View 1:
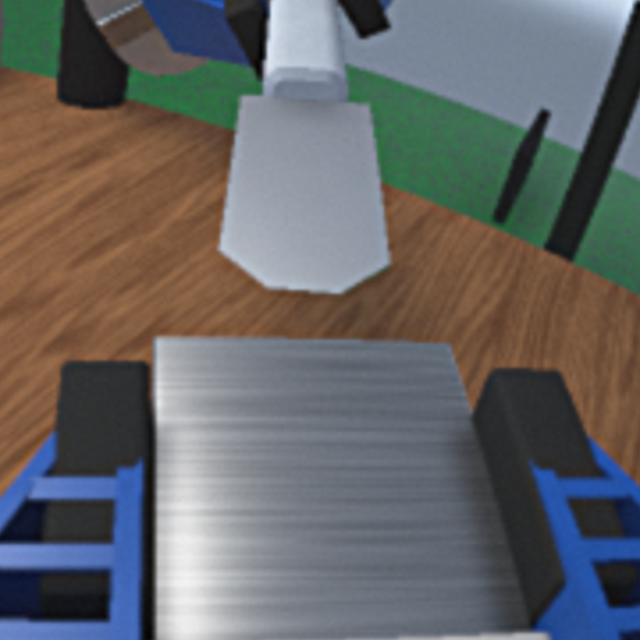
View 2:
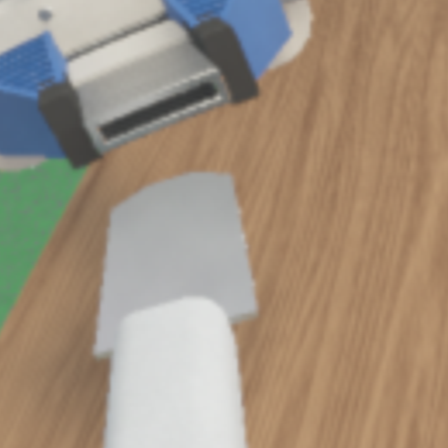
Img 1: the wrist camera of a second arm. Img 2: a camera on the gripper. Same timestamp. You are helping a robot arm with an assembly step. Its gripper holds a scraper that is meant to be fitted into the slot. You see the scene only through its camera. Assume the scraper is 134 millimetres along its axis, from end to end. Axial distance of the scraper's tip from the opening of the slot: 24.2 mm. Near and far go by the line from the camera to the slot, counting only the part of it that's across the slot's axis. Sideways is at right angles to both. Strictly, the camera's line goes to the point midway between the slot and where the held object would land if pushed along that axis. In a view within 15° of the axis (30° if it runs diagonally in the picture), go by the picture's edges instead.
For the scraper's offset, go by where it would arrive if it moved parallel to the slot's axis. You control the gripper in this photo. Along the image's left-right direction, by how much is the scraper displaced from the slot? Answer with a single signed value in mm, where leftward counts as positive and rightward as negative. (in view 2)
+5 mm
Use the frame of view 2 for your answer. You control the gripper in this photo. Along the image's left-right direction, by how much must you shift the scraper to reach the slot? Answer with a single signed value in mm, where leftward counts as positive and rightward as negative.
-5 mm
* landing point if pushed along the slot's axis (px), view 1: [326, 413]
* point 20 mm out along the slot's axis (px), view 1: [283, 264]
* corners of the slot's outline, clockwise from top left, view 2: [97, 127], [212, 80], [219, 97], [105, 143]
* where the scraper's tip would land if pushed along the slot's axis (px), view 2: [155, 146]
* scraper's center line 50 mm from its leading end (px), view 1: [305, 130]
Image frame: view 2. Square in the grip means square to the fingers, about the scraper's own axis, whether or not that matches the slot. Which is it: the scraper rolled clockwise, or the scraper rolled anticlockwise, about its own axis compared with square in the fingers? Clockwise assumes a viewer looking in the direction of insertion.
anticlockwise
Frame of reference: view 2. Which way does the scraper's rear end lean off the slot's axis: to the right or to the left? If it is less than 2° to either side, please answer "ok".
left
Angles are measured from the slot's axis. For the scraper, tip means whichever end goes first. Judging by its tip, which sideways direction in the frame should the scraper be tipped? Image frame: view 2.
Left
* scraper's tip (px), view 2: [170, 179]
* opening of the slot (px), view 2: [158, 111]
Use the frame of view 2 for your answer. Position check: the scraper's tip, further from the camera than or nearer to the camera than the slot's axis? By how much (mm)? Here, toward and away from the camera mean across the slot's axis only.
further, 8 mm
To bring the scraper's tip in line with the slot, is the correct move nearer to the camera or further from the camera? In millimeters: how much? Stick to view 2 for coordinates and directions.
nearer, 8 mm
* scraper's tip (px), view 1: [303, 291]
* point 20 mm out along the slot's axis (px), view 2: [171, 134]
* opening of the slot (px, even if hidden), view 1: [300, 366]
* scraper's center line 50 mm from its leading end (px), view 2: [174, 293]
